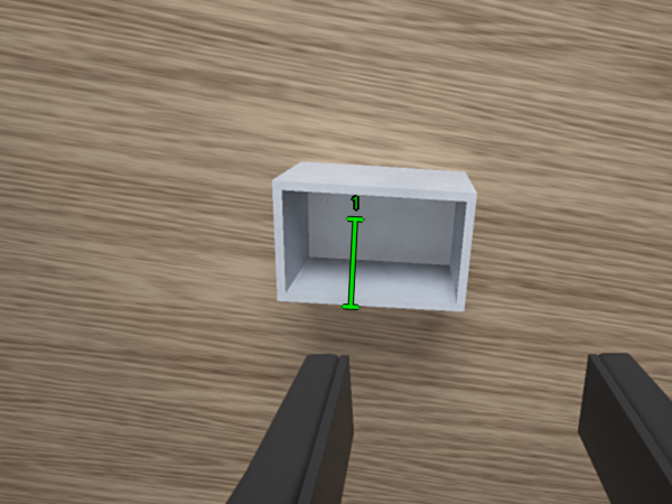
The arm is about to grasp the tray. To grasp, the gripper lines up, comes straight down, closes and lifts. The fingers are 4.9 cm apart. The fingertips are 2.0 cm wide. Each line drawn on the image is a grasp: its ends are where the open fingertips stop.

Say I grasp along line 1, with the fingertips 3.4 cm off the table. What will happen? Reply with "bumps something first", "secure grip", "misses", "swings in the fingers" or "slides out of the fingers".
secure grip
